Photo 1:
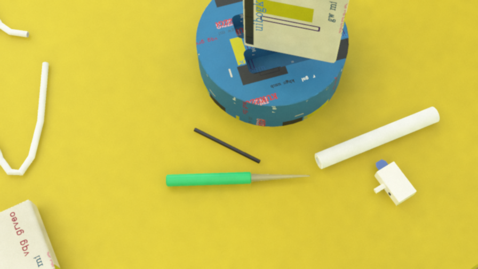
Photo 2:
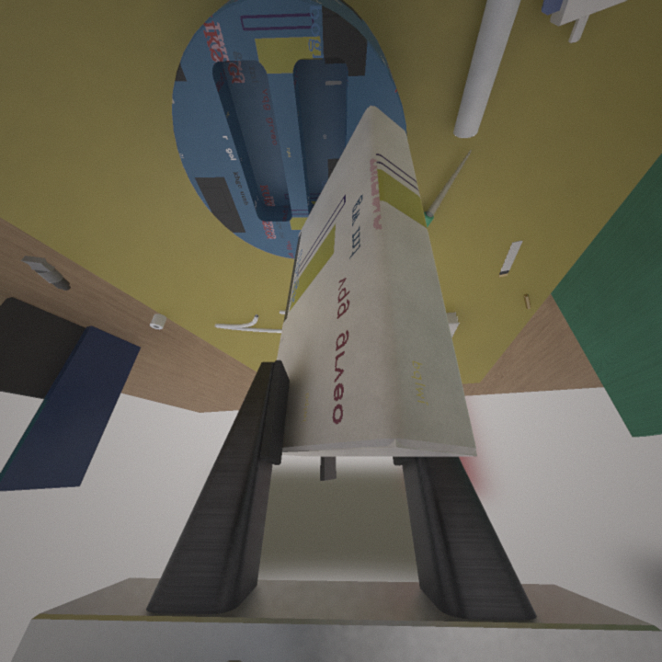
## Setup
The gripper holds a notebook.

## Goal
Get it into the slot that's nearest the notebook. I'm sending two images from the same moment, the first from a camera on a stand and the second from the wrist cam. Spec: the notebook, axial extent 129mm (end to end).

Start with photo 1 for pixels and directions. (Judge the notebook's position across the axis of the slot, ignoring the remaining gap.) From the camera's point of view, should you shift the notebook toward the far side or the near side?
The far side

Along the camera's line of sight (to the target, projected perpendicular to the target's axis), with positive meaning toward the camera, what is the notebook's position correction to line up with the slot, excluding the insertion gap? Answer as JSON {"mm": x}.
{"mm": -11.4}

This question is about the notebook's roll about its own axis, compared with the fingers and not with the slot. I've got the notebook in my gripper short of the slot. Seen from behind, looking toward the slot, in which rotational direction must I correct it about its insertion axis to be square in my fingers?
Counter-clockwise

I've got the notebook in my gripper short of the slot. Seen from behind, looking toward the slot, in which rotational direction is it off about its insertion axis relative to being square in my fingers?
Clockwise

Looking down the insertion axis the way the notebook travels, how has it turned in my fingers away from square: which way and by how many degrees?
Clockwise, 30.7 degrees

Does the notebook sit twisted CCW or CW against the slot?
It sits twisted 30.7° CW.

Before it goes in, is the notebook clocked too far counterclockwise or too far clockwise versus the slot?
clockwise

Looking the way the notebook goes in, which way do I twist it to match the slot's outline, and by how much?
Counterclockwise, 30.7°

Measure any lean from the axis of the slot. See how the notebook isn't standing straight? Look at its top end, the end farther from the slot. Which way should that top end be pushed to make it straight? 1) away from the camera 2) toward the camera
2

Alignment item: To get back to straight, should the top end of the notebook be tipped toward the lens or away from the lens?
The top end should be tipped 2.5° toward the lens.
